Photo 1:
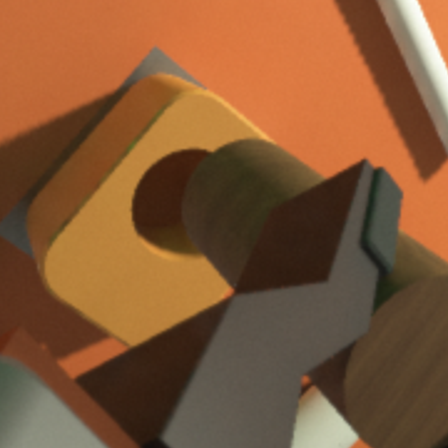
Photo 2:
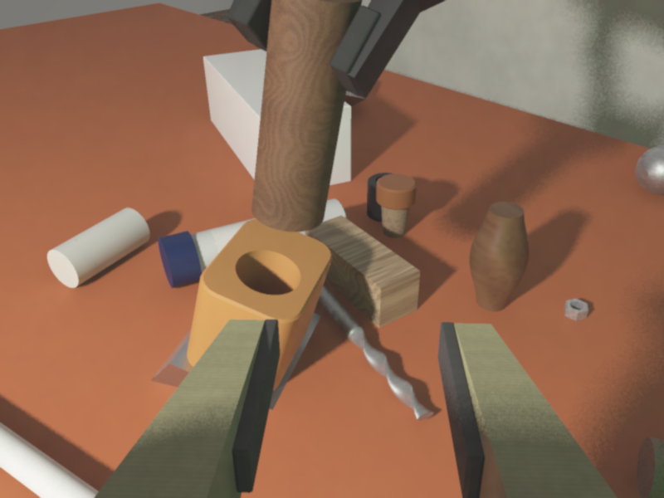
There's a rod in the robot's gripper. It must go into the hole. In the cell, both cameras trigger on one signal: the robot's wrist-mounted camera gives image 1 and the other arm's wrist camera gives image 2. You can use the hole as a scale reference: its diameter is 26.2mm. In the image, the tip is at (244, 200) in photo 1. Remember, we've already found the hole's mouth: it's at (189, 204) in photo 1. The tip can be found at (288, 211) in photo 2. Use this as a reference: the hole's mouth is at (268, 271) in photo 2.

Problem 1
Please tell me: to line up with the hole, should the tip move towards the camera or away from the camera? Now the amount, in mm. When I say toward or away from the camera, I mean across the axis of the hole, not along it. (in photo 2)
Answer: 9 mm away
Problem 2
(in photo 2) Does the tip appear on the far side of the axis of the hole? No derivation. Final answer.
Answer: no
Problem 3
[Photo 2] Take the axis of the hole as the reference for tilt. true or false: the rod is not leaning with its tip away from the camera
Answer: true
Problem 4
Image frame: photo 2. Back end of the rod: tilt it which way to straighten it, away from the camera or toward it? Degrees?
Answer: Toward the camera, 3°
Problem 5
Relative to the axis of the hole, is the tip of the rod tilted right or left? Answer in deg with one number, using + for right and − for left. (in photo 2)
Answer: 6
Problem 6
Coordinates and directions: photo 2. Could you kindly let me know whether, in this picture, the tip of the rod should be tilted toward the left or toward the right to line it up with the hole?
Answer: The tip should be tilted toward the left.
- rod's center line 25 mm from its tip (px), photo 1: (292, 243)
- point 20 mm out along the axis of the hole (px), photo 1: (210, 224)
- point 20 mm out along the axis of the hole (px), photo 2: (279, 232)
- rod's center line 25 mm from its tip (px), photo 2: (297, 146)
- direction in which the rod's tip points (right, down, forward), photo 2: [-0.16, 0.82, 0.55]
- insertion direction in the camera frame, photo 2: [-0.26, 0.76, 0.60]
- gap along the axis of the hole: 36 mm
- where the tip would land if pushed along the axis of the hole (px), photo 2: (267, 286)
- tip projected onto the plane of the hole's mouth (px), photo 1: (202, 168)
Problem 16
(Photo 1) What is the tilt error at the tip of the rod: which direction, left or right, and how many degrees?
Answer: Left, 4°
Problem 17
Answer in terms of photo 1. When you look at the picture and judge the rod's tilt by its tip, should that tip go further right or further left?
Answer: The tip should go further right.
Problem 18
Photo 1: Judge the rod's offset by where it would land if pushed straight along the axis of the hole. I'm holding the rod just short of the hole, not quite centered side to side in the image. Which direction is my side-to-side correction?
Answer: Leftward.
